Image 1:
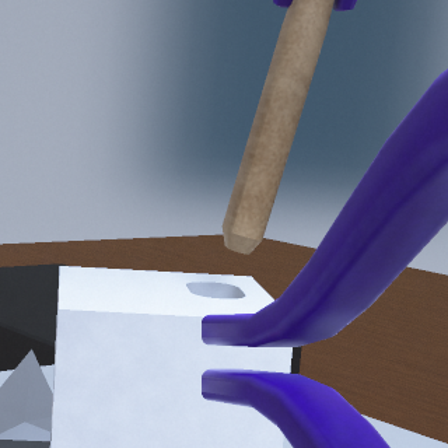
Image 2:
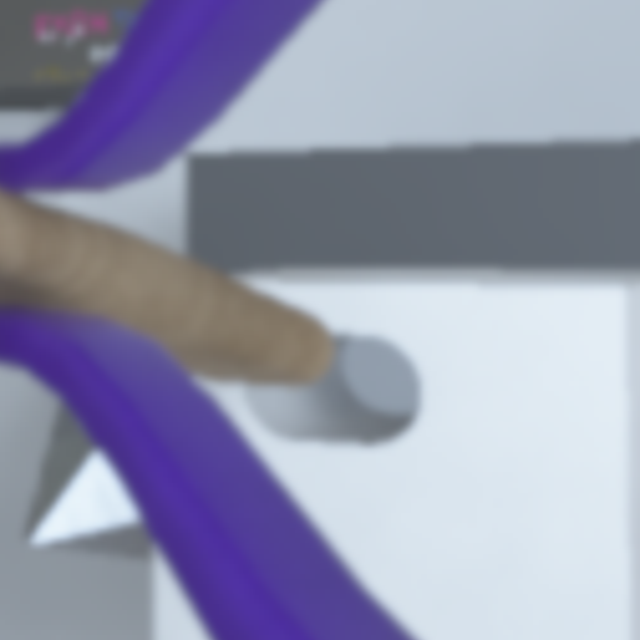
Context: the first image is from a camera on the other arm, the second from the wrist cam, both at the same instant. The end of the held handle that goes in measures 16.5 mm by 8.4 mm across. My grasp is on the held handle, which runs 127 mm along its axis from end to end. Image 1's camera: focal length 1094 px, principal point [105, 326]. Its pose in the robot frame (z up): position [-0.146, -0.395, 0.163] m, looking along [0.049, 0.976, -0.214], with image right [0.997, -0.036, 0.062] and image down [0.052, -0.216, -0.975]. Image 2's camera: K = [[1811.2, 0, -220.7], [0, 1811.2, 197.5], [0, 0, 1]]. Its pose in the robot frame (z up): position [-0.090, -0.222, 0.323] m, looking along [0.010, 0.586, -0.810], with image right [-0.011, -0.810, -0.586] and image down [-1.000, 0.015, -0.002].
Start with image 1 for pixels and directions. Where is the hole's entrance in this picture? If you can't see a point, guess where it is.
[215, 290]
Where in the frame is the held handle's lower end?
[236, 249]
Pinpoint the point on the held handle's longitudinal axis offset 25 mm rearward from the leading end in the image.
[269, 142]
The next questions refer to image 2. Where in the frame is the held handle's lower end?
[272, 352]
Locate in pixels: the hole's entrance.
[329, 388]
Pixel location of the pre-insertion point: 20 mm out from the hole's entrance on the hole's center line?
[265, 404]
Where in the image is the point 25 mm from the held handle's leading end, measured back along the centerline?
[180, 316]
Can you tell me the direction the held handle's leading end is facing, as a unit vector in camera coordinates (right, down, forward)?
[0.58, 0.21, 0.79]
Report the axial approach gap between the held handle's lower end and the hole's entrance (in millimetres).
9
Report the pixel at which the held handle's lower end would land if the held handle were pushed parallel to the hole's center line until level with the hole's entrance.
[301, 347]
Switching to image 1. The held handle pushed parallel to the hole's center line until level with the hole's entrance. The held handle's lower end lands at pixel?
[233, 288]
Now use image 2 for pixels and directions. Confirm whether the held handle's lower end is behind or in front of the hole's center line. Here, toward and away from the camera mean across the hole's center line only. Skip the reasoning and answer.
Behind
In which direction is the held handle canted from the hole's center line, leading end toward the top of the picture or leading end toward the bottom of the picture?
Down
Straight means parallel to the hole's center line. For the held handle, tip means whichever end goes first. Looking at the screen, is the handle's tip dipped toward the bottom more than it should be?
Yes
